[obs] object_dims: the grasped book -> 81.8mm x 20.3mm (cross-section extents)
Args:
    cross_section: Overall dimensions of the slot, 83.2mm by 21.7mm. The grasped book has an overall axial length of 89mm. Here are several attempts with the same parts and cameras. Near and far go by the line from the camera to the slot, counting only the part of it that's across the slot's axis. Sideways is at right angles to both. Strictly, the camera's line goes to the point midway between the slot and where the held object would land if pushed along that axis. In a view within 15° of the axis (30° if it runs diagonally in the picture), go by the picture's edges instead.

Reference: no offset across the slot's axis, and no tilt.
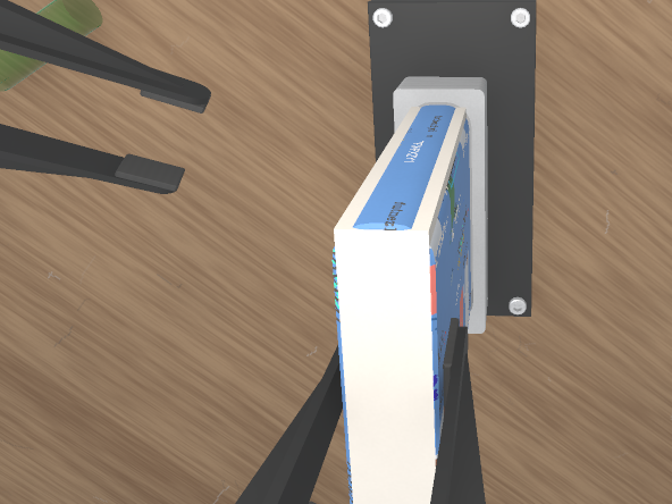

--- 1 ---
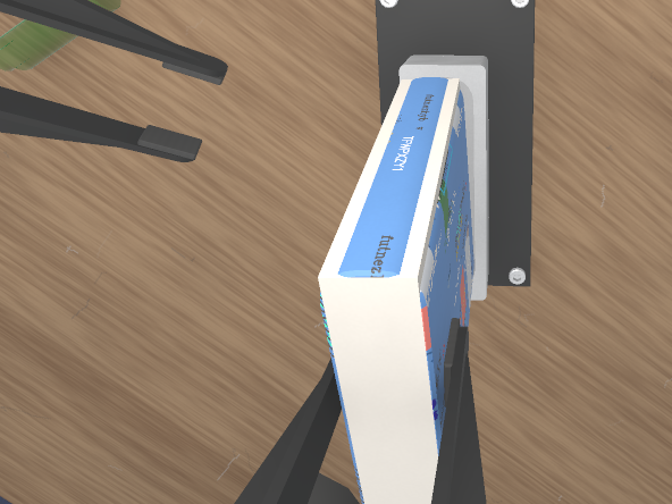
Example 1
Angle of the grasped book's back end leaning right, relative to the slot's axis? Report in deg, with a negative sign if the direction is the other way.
3

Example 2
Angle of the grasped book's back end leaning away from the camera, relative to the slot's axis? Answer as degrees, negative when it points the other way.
11

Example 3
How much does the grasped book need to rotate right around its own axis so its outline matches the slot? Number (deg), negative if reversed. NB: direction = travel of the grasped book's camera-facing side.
2

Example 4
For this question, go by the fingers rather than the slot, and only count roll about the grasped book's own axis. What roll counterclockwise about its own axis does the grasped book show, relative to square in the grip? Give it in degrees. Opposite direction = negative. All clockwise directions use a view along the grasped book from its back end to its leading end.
2
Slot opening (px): (444, 188)

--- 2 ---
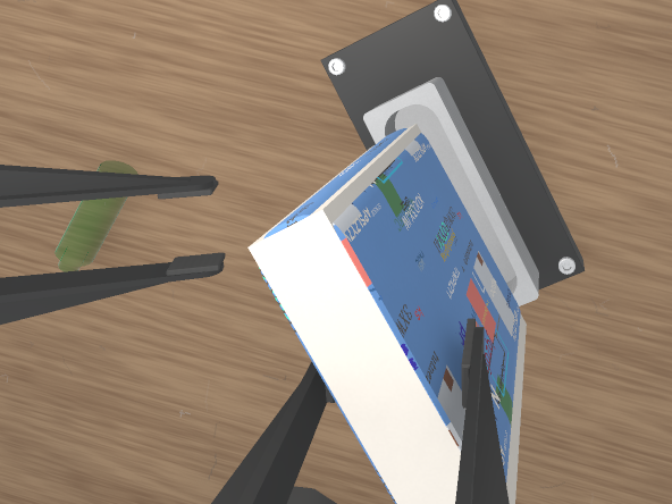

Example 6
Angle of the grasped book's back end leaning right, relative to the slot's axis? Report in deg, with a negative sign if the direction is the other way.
0

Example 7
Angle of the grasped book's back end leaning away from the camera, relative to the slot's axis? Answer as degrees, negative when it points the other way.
0

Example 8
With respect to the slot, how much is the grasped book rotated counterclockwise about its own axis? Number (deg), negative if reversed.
2

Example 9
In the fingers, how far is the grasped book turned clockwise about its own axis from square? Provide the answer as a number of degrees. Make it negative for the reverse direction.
-28
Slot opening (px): (451, 207)
